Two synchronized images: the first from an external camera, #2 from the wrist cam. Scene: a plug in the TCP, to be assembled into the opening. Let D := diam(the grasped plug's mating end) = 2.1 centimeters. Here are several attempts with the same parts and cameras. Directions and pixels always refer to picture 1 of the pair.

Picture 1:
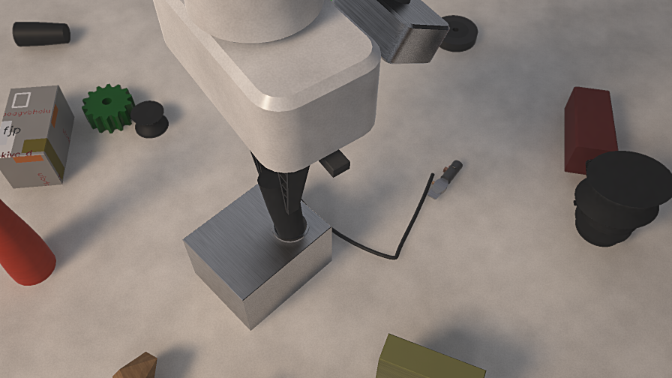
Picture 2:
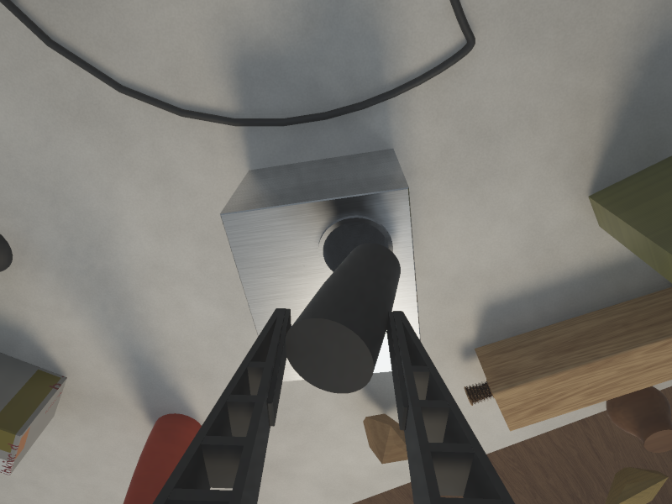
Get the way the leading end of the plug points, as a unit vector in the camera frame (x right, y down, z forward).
[0.17, 0.76, 0.63]

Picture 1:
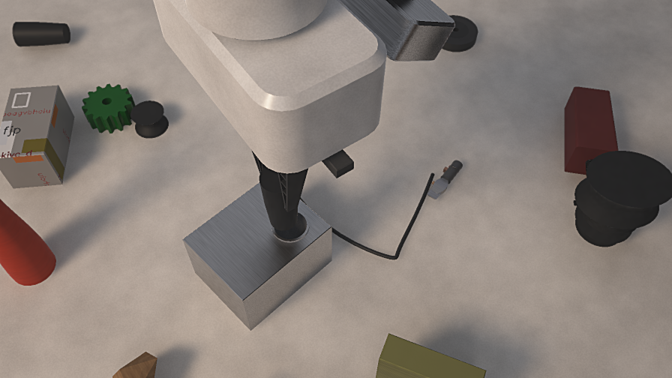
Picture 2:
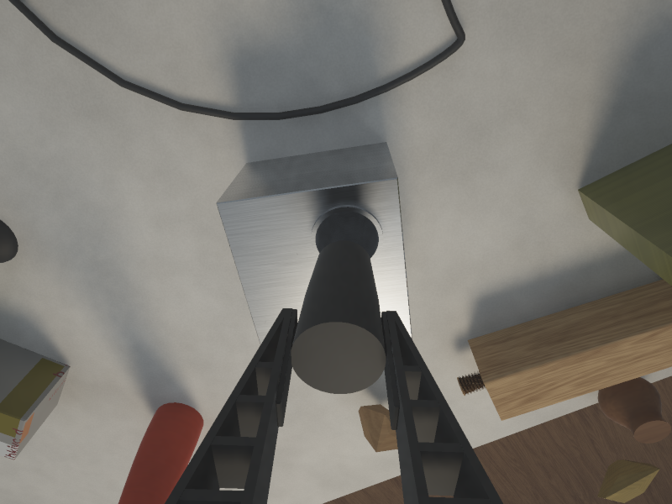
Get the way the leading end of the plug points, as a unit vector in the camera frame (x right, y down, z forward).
[0.01, 0.59, 0.81]
